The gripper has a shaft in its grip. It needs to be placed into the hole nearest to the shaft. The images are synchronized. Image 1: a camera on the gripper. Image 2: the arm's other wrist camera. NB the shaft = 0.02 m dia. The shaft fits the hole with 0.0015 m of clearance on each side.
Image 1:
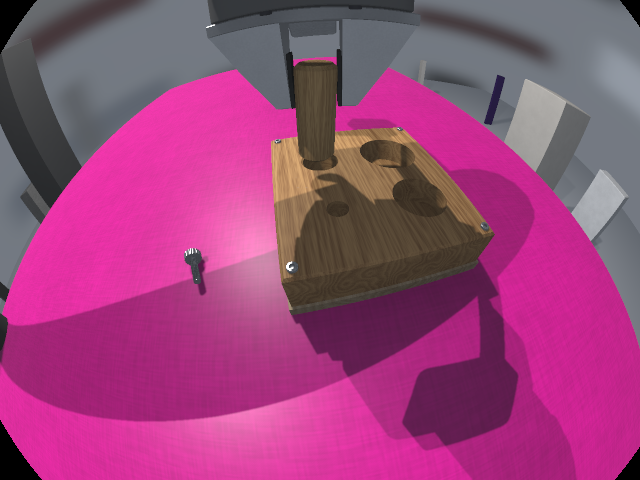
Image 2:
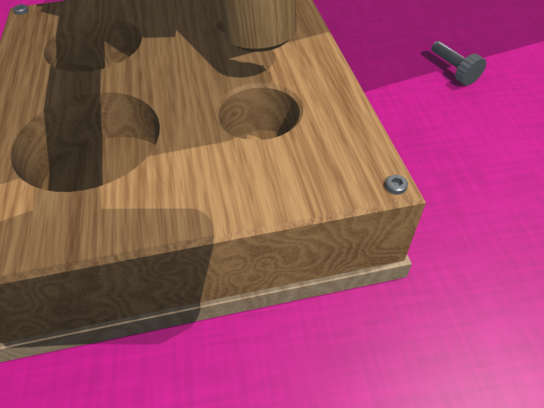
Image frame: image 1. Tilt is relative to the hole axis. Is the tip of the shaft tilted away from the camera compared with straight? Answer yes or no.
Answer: yes
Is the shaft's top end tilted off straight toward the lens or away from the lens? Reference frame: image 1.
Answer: Toward the lens, 4 degrees.
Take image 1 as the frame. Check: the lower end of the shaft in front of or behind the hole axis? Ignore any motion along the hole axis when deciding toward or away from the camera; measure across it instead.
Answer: in front
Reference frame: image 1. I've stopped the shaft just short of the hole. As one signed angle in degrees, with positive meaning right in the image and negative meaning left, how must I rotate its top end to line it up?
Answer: -2°
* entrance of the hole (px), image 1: (320, 159)
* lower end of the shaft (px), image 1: (316, 153)
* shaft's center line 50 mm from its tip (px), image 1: (315, 67)
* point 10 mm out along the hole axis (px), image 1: (319, 146)
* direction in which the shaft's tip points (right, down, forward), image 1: [-0.02, 0.58, 0.81]
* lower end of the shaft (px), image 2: (261, 37)
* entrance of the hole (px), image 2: (258, 109)
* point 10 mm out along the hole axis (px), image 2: (257, 79)
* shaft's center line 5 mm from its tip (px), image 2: (259, 19)
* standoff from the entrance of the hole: 13.5 mm
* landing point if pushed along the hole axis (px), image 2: (263, 78)
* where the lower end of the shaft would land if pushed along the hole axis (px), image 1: (317, 172)
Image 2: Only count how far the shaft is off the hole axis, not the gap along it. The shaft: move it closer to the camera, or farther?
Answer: Closer
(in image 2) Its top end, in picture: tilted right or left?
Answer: left
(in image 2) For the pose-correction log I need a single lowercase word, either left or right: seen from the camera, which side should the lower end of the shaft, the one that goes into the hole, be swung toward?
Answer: left
